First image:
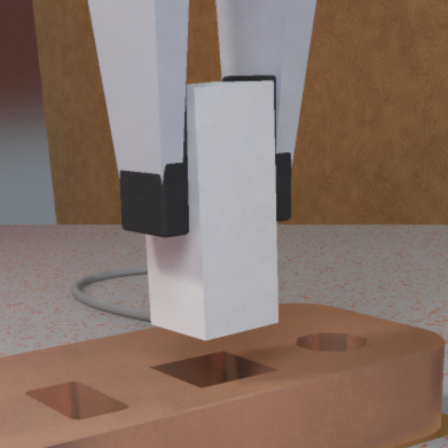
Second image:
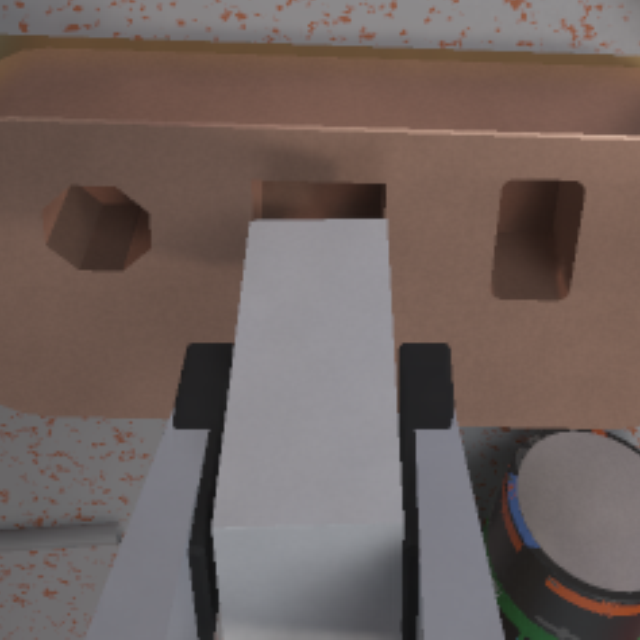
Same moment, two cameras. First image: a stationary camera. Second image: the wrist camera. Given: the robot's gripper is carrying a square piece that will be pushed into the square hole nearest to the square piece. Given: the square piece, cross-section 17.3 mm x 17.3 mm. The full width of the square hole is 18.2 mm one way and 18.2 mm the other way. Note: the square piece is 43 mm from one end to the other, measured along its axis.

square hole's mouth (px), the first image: x=213, y=368
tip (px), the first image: x=214, y=323
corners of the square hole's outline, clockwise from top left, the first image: x=148, y=367, x=223, y=350, x=278, y=369, x=201, y=388
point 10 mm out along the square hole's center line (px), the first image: x=211, y=318
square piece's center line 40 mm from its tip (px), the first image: x=204, y=104
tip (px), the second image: x=320, y=272
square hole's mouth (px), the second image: x=318, y=235
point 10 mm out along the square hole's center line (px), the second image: x=314, y=285
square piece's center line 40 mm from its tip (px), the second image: x=311, y=554
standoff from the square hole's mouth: 9.5 mm
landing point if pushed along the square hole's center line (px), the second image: x=323, y=226
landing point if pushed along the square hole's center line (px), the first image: x=215, y=371
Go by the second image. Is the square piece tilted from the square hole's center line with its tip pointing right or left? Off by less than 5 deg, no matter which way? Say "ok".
ok
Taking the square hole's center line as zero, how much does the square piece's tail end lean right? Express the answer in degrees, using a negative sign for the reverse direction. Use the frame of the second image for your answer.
1
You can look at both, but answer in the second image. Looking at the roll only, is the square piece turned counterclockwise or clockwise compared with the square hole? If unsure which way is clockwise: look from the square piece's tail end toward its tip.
counterclockwise
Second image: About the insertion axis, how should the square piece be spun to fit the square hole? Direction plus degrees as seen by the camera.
CW 3°
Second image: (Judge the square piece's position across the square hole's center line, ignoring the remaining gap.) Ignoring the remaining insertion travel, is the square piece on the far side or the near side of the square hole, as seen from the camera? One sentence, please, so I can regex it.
It is on the near side.
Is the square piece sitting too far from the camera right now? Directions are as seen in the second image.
No
